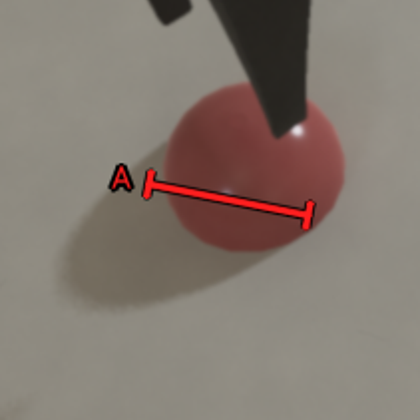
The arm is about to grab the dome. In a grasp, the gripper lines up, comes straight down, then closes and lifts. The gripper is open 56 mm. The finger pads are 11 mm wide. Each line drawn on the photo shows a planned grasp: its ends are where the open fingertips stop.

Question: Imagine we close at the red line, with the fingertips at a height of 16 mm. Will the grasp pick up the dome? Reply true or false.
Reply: false
